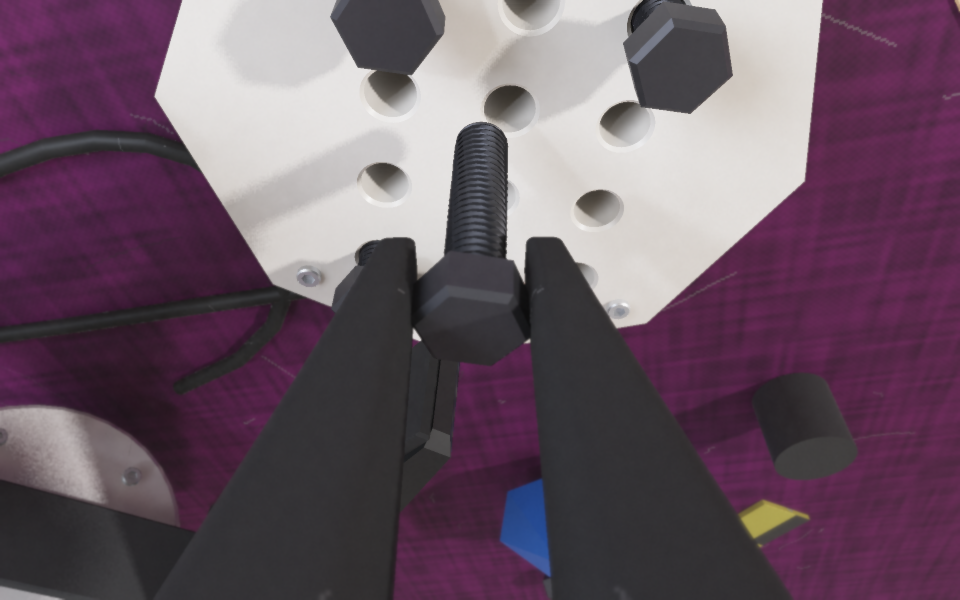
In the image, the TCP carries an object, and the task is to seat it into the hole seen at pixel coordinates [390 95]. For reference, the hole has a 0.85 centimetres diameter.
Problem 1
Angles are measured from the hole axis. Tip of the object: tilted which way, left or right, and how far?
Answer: 2° to the right
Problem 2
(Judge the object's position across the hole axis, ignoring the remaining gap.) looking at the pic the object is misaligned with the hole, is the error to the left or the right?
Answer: to the right
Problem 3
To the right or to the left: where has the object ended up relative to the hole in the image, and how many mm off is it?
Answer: To the right, 15 mm
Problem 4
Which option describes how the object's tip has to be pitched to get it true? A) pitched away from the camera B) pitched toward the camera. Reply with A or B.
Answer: A
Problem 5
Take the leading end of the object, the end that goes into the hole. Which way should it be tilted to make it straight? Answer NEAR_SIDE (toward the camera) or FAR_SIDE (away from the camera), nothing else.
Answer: FAR_SIDE
